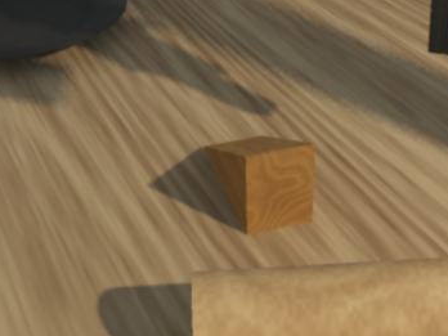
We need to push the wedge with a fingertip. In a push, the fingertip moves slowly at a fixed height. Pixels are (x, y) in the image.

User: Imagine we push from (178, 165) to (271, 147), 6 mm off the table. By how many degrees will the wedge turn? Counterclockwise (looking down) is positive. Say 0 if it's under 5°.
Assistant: -48
